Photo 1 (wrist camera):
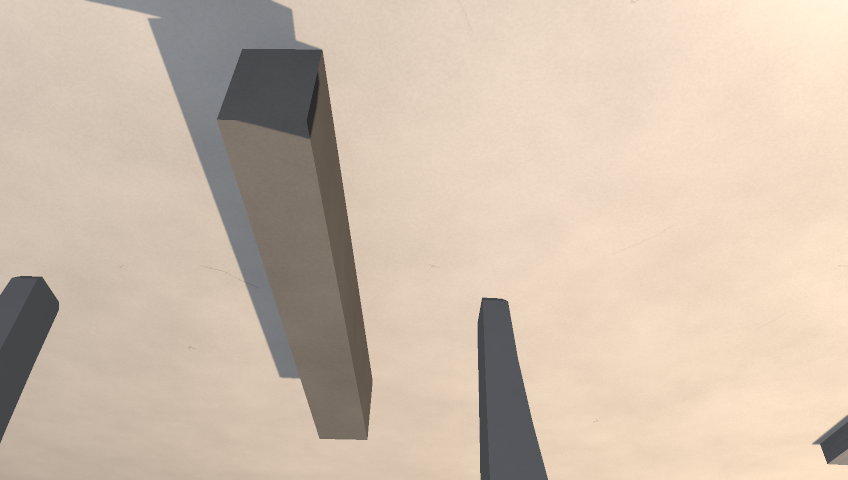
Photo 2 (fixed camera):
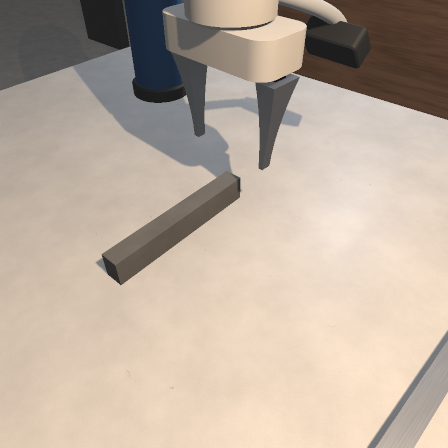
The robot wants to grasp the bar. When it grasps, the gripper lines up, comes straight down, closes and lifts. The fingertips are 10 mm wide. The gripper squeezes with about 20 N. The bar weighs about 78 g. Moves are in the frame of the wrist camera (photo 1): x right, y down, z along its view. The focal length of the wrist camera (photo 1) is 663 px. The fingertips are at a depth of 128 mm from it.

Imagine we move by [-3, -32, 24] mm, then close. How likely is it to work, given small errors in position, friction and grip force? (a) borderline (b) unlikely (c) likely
a

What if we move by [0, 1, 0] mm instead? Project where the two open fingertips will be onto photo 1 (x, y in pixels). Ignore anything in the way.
[51, 297] and [479, 317]

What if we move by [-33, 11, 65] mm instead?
[64, 309] and [349, 322]

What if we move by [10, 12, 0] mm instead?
[101, 350] and [529, 370]

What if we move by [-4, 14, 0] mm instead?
[31, 361] and [460, 381]

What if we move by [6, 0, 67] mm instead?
[200, 272] and [481, 285]

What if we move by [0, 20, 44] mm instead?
[146, 354] and [465, 369]
